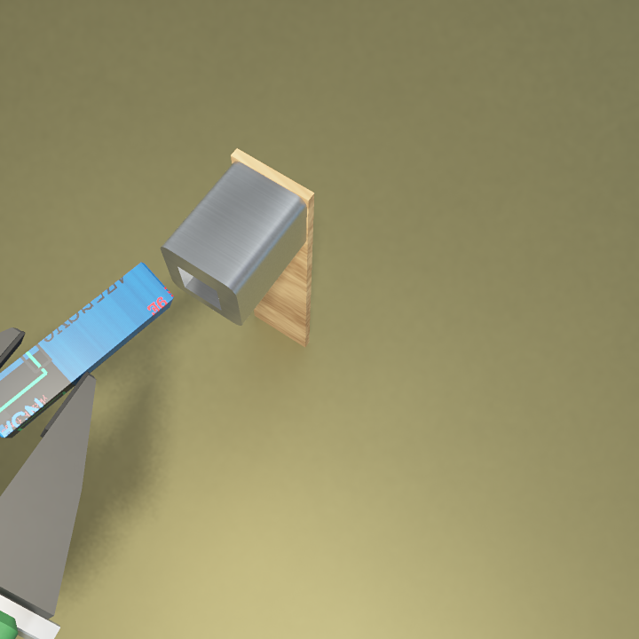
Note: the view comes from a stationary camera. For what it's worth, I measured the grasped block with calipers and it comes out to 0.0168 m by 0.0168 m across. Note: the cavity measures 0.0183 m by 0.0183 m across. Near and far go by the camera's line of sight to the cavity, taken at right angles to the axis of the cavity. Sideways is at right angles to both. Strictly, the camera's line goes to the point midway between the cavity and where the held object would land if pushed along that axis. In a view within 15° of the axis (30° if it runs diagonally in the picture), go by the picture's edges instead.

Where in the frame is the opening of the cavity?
(200, 289)
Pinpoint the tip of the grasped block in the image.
(157, 284)
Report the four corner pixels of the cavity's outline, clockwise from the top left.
(177, 266), (216, 291), (221, 310), (184, 287)
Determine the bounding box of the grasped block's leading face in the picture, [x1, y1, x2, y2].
[142, 263, 173, 304]
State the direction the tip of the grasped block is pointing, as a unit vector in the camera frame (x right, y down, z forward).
[0.70, -0.64, 0.32]
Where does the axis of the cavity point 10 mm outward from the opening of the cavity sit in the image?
(184, 308)
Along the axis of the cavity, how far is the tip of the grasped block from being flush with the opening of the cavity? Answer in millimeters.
11.8 mm
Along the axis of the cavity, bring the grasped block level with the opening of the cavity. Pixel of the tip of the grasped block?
(177, 260)
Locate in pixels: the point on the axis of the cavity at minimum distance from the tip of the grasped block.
(181, 312)
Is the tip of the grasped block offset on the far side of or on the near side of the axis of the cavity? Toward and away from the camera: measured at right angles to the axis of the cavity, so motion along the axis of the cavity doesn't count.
near side
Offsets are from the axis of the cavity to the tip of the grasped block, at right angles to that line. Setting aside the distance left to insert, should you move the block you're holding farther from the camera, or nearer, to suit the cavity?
Farther
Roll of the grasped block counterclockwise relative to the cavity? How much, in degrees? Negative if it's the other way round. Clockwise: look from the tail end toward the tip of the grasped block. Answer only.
-19
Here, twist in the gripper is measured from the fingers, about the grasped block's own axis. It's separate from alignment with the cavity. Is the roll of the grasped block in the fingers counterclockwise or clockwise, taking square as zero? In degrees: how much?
counterclockwise, 3°
